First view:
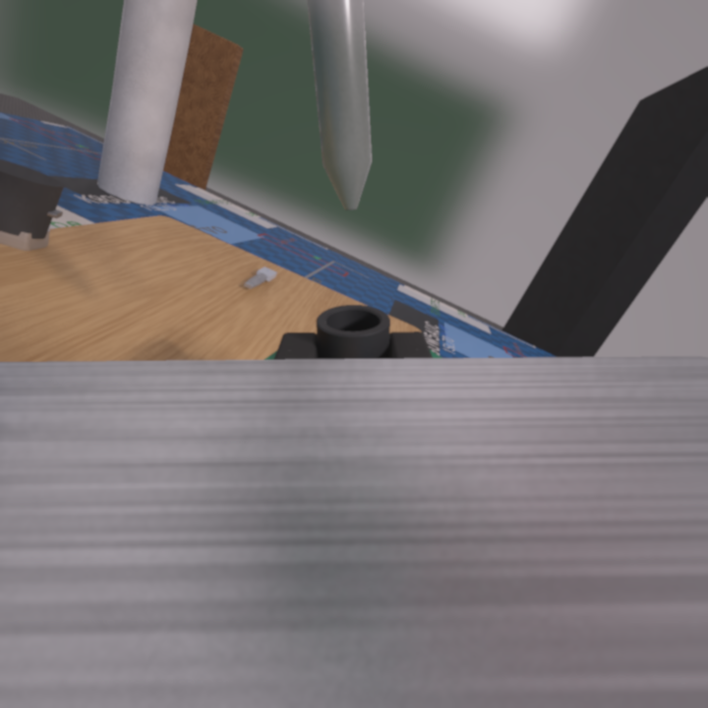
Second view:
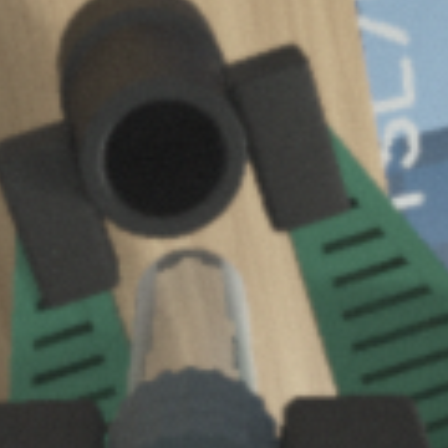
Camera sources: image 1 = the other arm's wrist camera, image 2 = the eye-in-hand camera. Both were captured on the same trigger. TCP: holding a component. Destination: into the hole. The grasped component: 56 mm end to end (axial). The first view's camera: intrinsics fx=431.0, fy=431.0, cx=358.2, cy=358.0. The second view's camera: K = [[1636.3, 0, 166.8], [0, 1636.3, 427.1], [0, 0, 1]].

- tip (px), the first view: (350, 209)
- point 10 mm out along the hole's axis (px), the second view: (171, 190)
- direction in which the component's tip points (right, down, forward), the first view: [0.07, 0.91, 0.42]
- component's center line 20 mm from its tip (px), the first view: (343, 108)
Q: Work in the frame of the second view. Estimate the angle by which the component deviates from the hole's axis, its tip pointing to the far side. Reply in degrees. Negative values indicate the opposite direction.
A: 5
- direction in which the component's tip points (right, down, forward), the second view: [0.01, -0.40, 0.92]
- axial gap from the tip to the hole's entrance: 28.4 mm
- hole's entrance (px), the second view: (163, 161)
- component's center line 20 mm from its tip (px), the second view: (191, 338)
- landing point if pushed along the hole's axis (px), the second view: (166, 178)
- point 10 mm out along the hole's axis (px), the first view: (352, 282)
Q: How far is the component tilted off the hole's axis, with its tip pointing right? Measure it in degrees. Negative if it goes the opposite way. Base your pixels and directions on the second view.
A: 4
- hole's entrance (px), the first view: (353, 318)
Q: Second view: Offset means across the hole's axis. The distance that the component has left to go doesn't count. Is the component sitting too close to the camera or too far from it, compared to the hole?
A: Too far
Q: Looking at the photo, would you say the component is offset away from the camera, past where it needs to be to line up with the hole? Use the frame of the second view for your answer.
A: Yes
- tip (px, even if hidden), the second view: (190, 269)
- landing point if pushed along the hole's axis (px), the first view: (351, 322)
